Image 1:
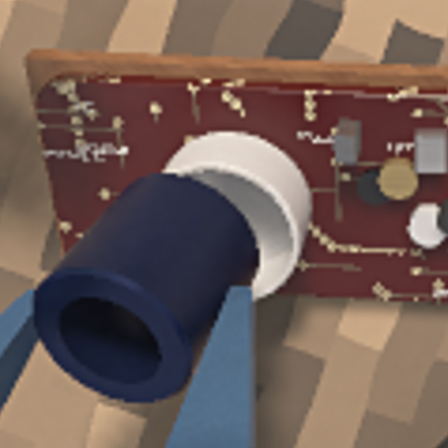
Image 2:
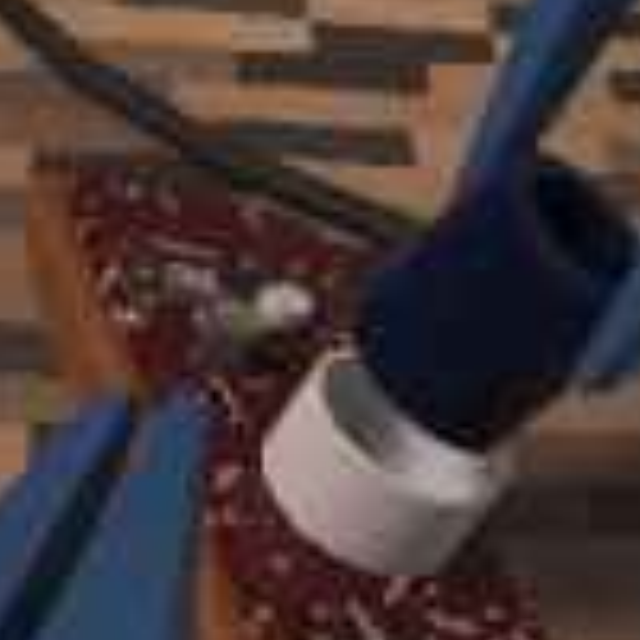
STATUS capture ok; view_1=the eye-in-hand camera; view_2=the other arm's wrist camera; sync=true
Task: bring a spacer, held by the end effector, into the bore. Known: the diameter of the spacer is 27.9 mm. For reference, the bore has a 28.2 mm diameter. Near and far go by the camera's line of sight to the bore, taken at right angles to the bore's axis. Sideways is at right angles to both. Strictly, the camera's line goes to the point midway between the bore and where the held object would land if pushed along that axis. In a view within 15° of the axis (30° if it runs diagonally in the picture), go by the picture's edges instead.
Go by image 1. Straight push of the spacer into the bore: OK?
Not yet. Tilt the spacer's rear end 6.6 degrees to the right and 9.9 degrees toward the viewer, pivoting on its leading end. Shift the spacer 5.1 mm to the right and 4.1 mm away from the viewer. Then push it straight in.
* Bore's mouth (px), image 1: (220, 236)
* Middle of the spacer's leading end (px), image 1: (186, 240)
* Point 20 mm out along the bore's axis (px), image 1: (194, 291)
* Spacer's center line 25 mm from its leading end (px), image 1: (121, 325)
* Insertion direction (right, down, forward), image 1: [0.06, -0.55, 0.83]
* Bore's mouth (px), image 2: (412, 424)
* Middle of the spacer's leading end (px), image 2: (432, 364)
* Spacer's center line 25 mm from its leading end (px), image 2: (562, 252)
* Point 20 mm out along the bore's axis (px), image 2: (488, 318)
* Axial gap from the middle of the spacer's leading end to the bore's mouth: 12.7 mm
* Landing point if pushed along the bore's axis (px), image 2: (384, 432)
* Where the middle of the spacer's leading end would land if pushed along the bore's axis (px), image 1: (204, 208)

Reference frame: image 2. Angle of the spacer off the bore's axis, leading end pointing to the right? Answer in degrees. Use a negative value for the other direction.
-11.3

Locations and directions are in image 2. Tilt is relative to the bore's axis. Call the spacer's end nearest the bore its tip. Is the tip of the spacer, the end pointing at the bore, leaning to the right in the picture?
No
